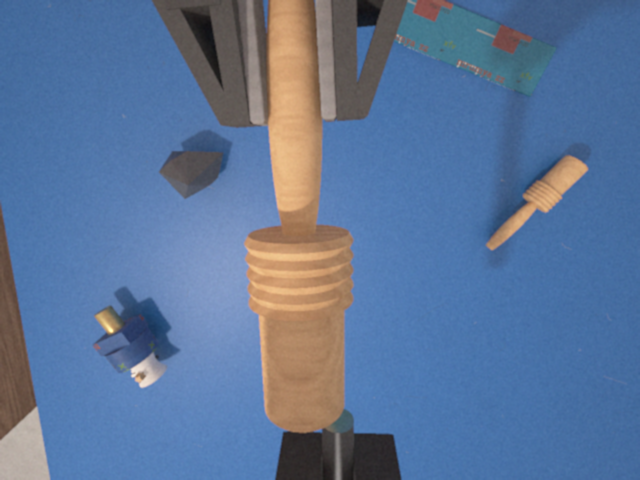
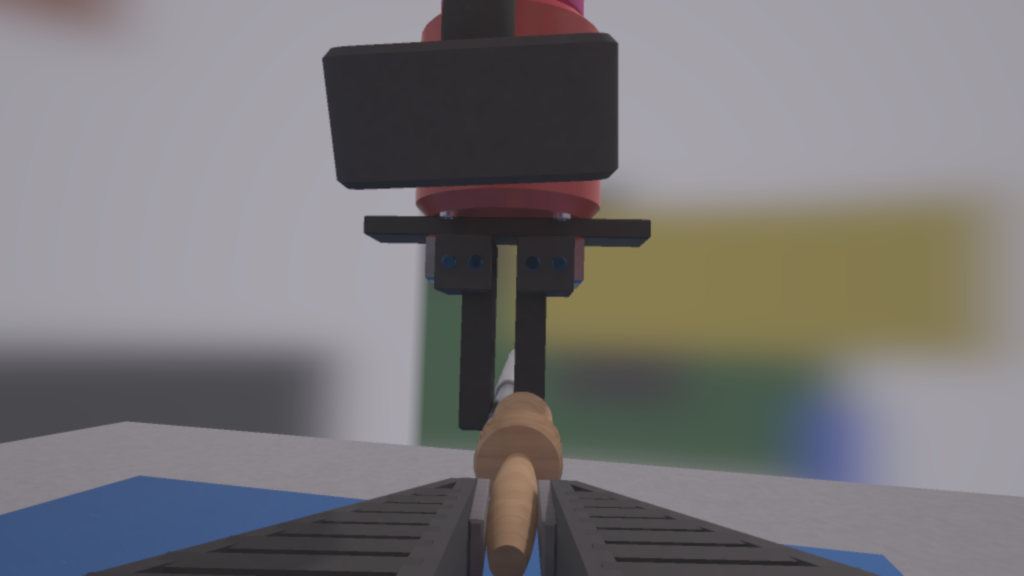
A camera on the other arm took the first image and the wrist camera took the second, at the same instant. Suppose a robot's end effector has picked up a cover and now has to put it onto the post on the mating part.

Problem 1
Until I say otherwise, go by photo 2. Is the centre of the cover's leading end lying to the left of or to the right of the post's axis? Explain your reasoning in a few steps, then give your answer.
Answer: Leading end at (522, 420), post at (499, 423)
Gap along the axis ≈ 6.5 mm
Pushed straight on, it lands at (523, 415)
Its miss has a component of 23.7 px right
Scale that way ≈ 3.44 px/mm
Offset = 23.7 / 3.44 = 6.9 mm
Answer: right

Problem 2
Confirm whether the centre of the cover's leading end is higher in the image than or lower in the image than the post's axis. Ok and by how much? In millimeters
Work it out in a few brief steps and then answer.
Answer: Leading end at (522, 420), post at (499, 423)
Gap along the axis ≈ 6.5 mm
Pushed straight on, it lands at (523, 415)
Its miss has a component of 7.8 px toward the top of the picture
Scale that way ≈ 3.43 px/mm
Offset = 7.8 / 3.43 = 2.3 mm
Answer: higher, 2.3 mm

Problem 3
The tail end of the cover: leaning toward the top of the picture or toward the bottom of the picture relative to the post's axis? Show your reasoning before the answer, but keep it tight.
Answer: Leading end at (522, 420)
50 mm back along its center line: (515, 490)
If it were straight, that would be at (514, 478)
The difference has a component of 12.5 px toward the bottom of the picture
At about 4.98 px/mm, that's 12.5 / 4.98 = 2.5 mm
Its tail end leans asin(2.5 / 50) = 3° that way, so its leading end points toward the top of the picture
Answer: down
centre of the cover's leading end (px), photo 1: (304, 402)
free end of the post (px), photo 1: (337, 419)
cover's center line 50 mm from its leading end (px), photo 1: (296, 155)
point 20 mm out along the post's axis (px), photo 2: (494, 441)
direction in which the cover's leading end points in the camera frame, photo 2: [0.05, -0.07, 1.00]
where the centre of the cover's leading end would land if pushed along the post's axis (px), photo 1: (305, 427)

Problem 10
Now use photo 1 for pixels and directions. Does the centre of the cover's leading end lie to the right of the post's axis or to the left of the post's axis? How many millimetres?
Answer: left, 7.0 mm

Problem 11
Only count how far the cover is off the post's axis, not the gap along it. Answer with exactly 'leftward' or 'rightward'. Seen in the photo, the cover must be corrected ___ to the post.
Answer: rightward
